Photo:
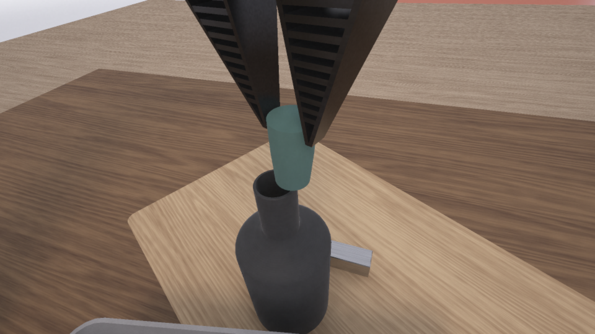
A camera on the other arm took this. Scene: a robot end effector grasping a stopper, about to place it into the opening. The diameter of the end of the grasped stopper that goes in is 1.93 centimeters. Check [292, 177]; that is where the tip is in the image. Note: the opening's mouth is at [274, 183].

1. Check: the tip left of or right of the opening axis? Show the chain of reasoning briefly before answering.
Tip at [292, 177], opening at [274, 183]
Gap along the axis ≈ 8.5 mm
Pushed straight in, it lands at [293, 190]
Its miss has a component of 18.0 px right
Scale that way ≈ 1.98 px/mm
Offset = 18.0 / 1.98 = 9.1 mm
=> Right
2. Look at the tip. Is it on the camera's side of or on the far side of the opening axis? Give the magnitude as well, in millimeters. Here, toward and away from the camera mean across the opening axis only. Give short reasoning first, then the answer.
Tip at [292, 177], opening at [274, 183]
Gap along the axis ≈ 8.5 mm
Pushed straight in, it lands at [293, 190]
Its miss has a component of 9.2 px towards the camera
Scale that way ≈ 1.39 px/mm
Offset = 9.2 / 1.39 = 6.6 mm
=> 6.6 mm to the camera's side
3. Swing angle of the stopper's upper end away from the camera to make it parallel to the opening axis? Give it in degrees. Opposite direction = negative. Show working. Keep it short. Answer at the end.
If it were straight, the stopper would be seen about 47° from end-on
It's seen about 45° from end-on
Its upper end leans 47 - 45 = 2° towards the camera, so its tip points away from the camera
=> 2
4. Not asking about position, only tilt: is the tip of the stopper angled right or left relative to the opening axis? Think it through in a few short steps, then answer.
Tip at [292, 177]
30 mm back along its center line: [292, 125]
If it were straight, that would be at [288, 124]
The difference has a component of 3.6 px right
At about 2.46 px/mm, that's 3.6 / 2.46 = 1.5 mm
Its upper end leans asin(1.5 / 30) = 3° that way, so its tip points left
=> Left
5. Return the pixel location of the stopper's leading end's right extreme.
[310, 176]
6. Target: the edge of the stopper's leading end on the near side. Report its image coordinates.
[294, 190]
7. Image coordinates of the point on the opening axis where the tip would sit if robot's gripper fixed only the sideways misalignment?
[273, 171]
